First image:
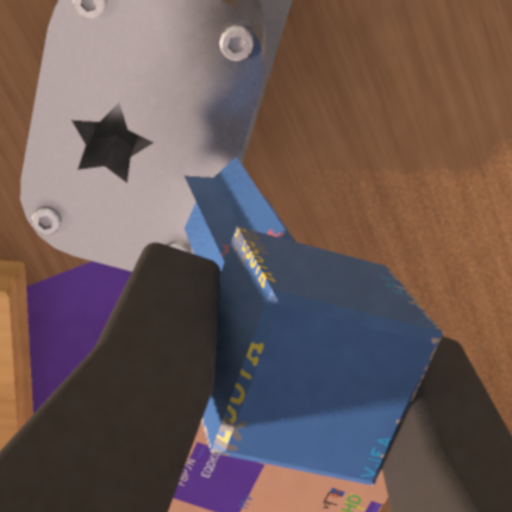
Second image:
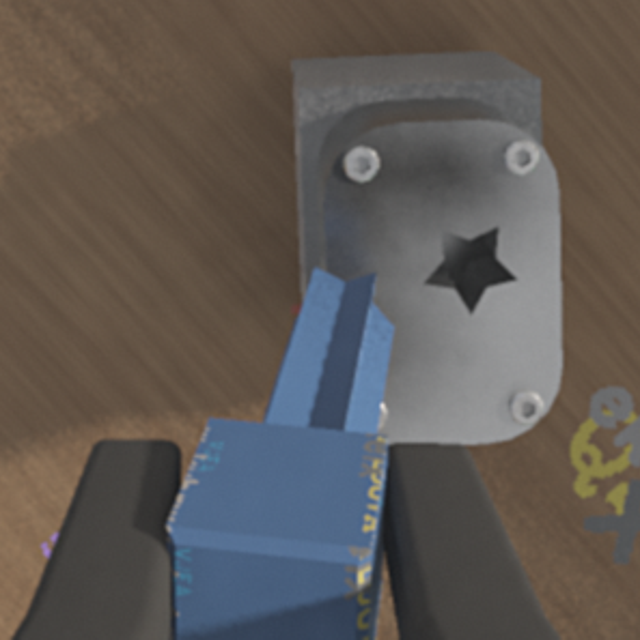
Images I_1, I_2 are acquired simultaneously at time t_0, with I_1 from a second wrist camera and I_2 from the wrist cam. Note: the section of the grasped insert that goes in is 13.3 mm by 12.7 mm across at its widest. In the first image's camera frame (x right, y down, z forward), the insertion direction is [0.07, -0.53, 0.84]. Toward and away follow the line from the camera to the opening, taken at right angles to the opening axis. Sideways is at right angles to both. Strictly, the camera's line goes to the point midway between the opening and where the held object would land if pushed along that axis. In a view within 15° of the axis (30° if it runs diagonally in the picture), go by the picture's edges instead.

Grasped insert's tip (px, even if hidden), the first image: [220, 199]
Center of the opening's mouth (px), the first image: [109, 144]
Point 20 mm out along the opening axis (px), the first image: [90, 193]
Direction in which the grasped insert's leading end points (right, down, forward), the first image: [-0.14, -0.44, 0.89]
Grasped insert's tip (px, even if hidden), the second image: [345, 306]
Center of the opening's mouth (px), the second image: [470, 266]
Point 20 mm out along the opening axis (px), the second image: [495, 309]
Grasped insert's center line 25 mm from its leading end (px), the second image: [321, 403]
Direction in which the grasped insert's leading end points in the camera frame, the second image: [0.16, -0.27, 0.95]
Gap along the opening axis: 12 mm
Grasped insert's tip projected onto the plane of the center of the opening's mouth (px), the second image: [339, 280]
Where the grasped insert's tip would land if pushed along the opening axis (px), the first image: [224, 168]

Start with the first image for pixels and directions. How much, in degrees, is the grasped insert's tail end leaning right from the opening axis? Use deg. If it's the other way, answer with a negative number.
10

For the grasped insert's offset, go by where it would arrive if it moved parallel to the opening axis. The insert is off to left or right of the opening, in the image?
Right

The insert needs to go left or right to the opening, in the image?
Left

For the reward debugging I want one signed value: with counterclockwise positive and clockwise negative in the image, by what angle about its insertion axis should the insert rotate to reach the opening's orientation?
3°

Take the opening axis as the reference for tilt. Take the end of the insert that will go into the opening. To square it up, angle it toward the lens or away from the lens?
Toward the lens

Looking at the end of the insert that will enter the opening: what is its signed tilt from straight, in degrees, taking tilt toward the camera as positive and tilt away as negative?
-9°

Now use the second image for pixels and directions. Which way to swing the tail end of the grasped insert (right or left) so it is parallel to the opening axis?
Right

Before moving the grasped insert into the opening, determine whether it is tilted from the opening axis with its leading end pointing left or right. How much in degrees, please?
13 degrees right
